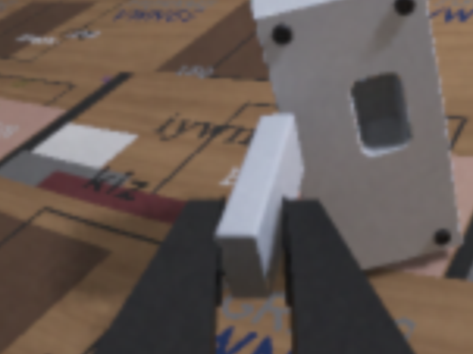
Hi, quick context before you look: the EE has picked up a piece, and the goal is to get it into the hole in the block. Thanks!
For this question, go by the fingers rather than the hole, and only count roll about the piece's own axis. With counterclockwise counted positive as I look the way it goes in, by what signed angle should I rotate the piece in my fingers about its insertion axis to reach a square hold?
-10°
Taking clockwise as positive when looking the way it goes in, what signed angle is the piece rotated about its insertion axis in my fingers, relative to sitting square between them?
-10°
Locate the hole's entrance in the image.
[381, 115]
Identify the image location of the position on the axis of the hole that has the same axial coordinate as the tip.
[383, 119]
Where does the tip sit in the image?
[282, 144]
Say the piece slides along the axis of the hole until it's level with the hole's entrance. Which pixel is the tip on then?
[281, 139]
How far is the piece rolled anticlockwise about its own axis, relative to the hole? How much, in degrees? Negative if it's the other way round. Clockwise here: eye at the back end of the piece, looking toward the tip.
-4
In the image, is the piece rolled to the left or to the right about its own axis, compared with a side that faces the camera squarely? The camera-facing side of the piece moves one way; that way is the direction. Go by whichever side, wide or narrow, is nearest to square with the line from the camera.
Left
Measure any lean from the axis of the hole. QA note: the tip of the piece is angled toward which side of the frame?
Right
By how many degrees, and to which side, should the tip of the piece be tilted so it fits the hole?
12° to the left
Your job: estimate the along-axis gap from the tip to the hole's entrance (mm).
2.2
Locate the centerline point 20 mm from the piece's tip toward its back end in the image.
[267, 192]
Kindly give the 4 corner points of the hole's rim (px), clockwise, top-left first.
[348, 84], [399, 71], [412, 144], [364, 156]
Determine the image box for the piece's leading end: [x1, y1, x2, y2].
[259, 113, 304, 174]
